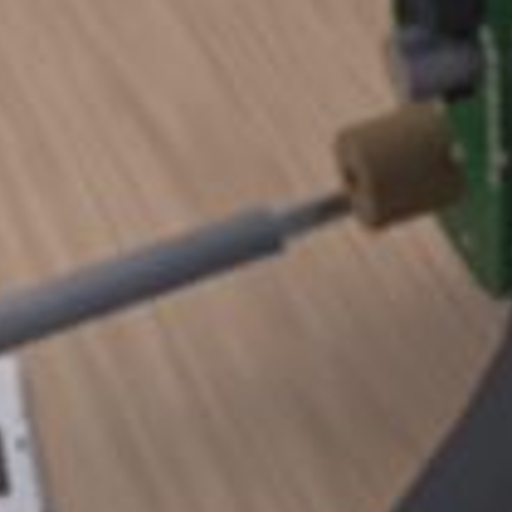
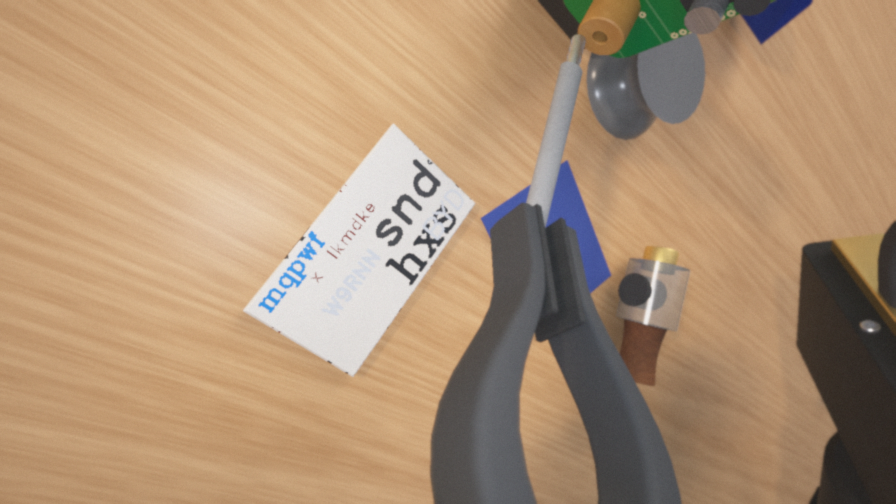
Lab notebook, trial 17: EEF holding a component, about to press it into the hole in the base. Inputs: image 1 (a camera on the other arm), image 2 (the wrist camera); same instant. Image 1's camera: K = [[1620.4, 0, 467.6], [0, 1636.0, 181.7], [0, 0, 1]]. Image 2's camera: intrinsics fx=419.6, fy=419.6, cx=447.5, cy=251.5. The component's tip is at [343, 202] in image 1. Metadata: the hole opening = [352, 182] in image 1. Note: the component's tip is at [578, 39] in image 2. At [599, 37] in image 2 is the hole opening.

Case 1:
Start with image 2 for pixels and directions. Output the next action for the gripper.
Tilt the component's back end 13° left and 3° away from the camera, pivoting on its leading end. Move the component 4.8 mm right and 3.2 mm towards the camera. Then slide it straight in.
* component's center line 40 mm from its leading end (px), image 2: [547, 168]
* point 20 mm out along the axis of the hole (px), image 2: [567, 97]
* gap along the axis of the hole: 0.6 mm
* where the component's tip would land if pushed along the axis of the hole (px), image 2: [579, 37]
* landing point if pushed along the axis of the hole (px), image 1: [347, 200]
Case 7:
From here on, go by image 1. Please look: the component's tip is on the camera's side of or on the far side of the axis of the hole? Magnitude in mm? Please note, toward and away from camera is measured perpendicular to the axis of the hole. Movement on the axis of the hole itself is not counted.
far side, 5.5 mm
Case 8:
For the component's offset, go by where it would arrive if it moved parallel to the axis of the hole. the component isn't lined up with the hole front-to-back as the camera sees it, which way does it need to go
forward, toward the camera
